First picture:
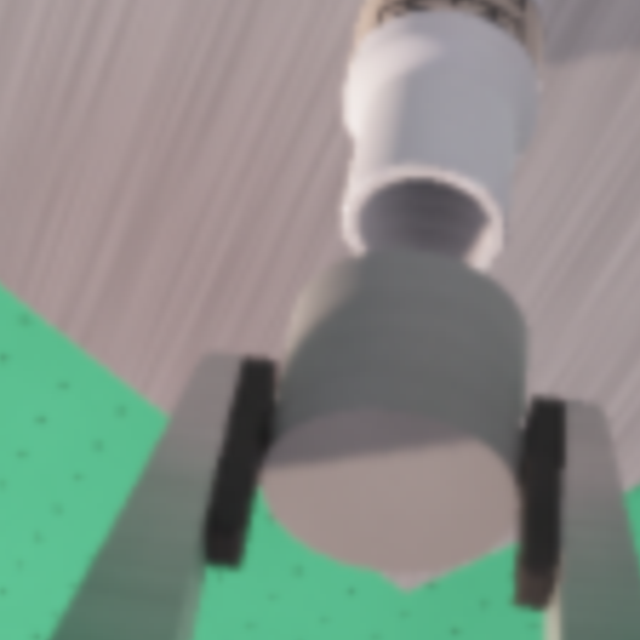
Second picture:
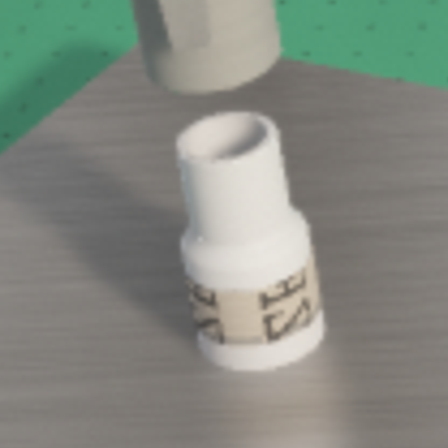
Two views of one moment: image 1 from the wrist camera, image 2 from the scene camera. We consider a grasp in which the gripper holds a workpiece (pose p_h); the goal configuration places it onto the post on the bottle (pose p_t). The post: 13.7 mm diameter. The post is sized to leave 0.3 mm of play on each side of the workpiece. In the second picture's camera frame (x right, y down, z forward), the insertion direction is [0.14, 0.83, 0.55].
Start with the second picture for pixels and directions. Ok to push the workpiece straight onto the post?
Yes. It's lined up and straight, so push it straight on.
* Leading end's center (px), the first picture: x=410, y=333
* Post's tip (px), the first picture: x=424, y=229
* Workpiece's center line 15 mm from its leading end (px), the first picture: x=390, y=483
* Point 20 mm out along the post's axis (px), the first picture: x=400, y=410
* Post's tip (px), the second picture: x=225, y=137
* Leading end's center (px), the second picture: x=212, y=59
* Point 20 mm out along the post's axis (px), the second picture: x=201, y=4
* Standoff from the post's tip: 11.8 mm
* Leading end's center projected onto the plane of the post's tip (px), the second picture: x=227, y=136
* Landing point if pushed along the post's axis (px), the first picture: x=424, y=230
